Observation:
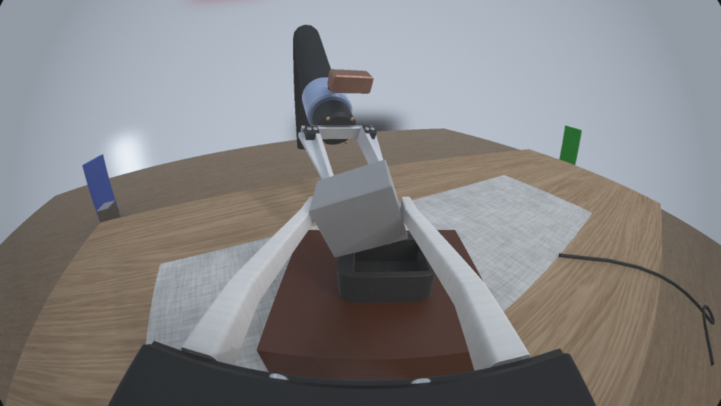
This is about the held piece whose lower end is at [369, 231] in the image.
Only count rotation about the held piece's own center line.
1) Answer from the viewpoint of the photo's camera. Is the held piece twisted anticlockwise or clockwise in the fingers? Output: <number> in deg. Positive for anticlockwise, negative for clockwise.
1
